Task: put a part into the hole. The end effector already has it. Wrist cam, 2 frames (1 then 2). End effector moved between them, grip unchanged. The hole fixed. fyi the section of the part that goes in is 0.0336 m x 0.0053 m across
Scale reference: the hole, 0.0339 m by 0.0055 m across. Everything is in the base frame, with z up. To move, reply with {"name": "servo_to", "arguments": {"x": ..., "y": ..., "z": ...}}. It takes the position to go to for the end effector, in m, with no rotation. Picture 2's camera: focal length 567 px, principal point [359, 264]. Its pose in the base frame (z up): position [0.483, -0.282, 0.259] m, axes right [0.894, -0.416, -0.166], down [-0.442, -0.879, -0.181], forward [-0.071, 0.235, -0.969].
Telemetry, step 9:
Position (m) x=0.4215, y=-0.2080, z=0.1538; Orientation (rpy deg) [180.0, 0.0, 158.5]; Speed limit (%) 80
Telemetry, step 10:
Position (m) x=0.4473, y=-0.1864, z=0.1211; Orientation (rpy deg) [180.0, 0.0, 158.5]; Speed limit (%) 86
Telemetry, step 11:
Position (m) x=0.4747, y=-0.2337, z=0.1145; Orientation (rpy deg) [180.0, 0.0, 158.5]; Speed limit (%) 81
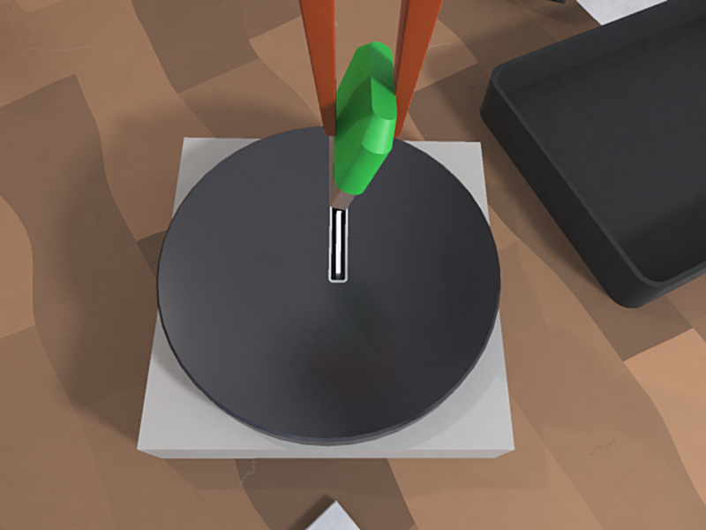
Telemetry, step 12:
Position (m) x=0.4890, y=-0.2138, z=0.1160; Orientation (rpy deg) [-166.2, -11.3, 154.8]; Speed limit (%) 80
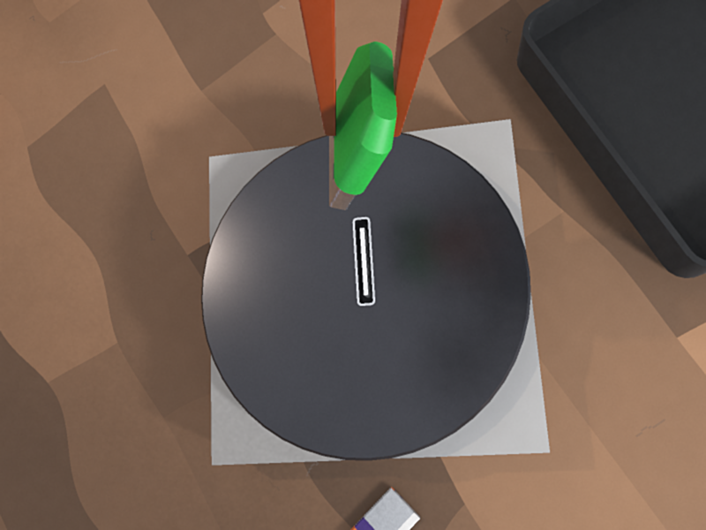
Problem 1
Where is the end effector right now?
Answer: x=0.4890, y=-0.2138, z=0.1160
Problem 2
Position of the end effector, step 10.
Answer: x=0.4473, y=-0.1864, z=0.1211
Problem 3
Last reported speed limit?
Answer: 80%
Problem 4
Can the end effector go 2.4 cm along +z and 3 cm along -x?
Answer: {"name": "servo_to", "arguments": {"x": 0.4590, "y": -0.2138, "z": 0.1400}}
